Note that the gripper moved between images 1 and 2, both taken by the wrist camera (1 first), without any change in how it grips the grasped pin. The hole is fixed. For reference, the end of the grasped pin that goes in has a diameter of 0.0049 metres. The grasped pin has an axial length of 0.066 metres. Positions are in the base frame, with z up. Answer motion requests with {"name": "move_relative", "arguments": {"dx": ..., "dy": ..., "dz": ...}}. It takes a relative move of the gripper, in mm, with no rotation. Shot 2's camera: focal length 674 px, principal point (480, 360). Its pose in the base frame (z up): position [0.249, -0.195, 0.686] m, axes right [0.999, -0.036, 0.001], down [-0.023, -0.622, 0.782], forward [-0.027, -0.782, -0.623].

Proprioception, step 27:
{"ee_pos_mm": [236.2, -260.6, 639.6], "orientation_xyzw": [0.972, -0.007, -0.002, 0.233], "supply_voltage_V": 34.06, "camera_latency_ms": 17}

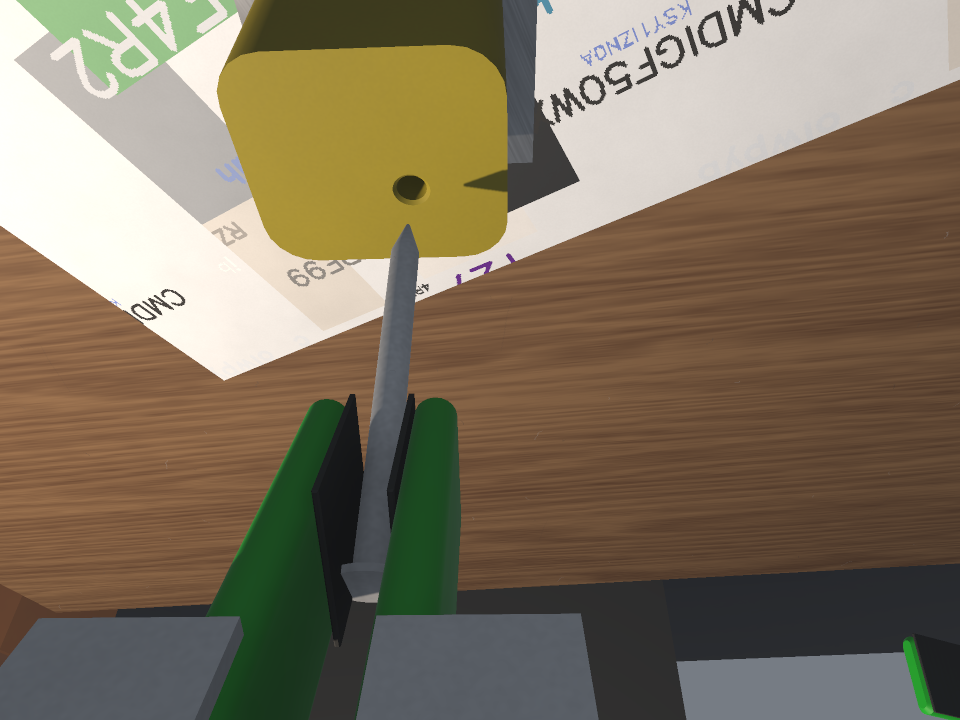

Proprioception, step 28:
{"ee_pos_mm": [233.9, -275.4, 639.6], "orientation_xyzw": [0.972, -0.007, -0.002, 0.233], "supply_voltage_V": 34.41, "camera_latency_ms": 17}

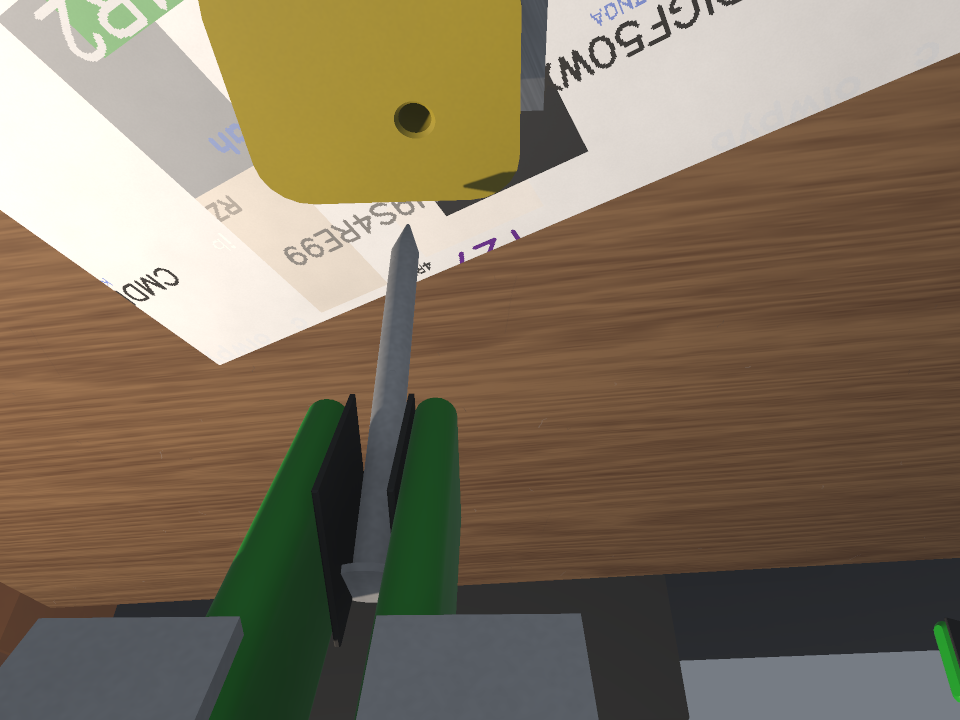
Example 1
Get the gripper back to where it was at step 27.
{"name": "move_relative", "arguments": {"dx": 2.3, "dy": 14.8, "dz": 0.0}}

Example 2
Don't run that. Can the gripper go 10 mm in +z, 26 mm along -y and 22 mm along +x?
{"name": "move_relative", "arguments": {"dx": 22.0, "dy": -26.0, "dz": 10.0}}
